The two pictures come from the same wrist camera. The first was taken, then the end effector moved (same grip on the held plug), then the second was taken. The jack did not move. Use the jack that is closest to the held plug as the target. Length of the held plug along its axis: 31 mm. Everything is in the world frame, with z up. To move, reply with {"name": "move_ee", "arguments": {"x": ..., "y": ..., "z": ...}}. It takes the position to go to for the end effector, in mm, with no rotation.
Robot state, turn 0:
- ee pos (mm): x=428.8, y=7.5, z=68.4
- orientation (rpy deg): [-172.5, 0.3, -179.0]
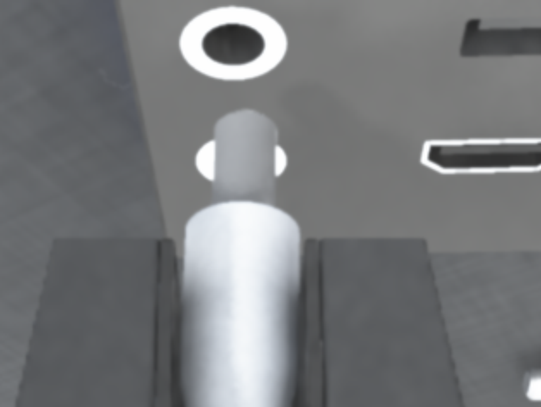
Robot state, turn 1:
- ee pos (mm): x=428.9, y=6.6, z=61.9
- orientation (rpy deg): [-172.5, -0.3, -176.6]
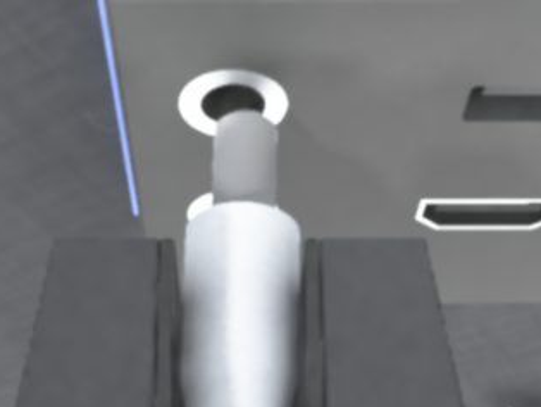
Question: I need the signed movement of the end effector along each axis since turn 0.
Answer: x=0.1, y=-0.9, z=-6.5

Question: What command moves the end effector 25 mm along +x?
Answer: {"name": "move_ee", "arguments": {"x": 453.9, "y": 6.6, "z": 61.9}}
